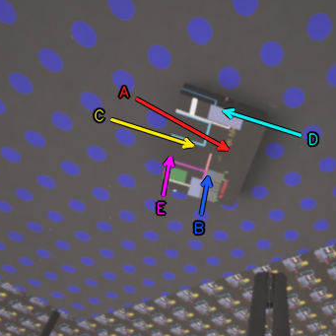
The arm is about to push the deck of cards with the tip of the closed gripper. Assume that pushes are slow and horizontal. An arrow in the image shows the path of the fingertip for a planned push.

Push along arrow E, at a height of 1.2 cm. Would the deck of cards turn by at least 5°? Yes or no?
Yes
